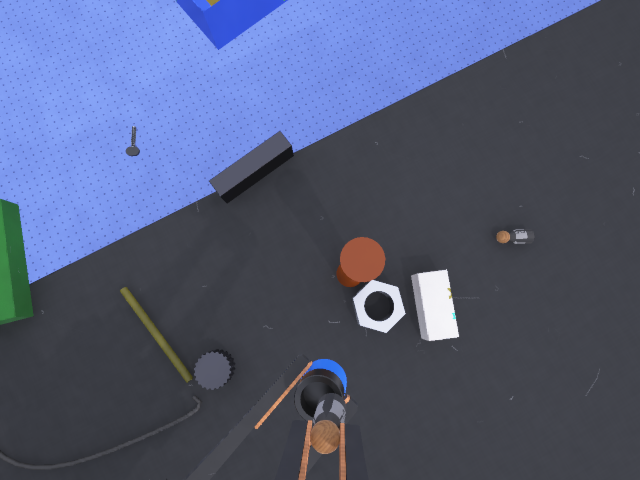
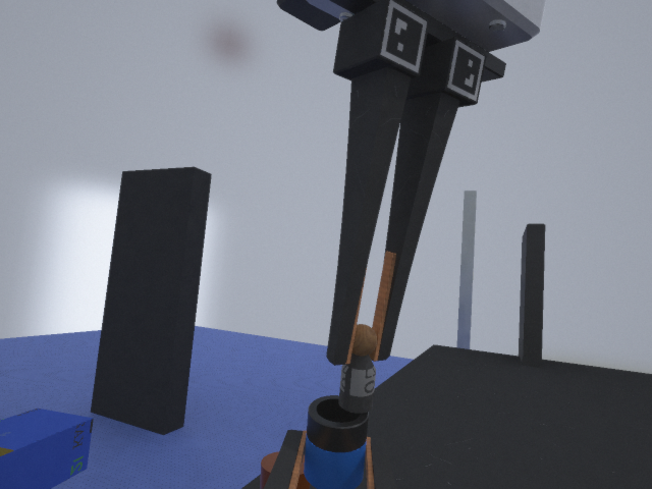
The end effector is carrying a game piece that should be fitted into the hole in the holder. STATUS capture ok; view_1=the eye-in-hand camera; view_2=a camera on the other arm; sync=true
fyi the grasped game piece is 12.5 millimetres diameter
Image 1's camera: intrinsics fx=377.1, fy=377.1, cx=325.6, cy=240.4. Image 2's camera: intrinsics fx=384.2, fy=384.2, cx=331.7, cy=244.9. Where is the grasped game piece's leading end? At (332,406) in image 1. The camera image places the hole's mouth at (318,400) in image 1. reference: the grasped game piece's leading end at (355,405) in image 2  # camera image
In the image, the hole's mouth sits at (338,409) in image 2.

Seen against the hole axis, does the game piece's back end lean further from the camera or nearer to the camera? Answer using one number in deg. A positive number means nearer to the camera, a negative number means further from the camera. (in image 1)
-0.8
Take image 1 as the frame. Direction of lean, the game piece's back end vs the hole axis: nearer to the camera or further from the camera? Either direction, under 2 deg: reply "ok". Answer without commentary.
ok
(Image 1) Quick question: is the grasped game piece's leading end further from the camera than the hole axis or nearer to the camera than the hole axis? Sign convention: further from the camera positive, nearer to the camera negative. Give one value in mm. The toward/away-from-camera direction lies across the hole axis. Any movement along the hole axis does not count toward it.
0.3
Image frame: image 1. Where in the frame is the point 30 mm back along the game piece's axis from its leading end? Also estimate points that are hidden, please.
(323,444)
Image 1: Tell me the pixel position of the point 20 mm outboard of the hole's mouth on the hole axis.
(311,421)
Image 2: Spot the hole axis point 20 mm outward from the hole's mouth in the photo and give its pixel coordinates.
(342,356)
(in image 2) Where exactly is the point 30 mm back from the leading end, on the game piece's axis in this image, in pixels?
(362,325)
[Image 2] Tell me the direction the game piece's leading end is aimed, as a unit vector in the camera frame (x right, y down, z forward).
[-0.08, 0.99, 0.12]
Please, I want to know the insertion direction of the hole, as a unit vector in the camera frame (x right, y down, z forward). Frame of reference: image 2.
[-0.07, 0.99, 0.11]
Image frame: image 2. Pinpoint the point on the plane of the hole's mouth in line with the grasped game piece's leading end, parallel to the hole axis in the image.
(355,408)
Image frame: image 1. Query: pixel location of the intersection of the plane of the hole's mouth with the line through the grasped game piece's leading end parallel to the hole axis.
(332,405)
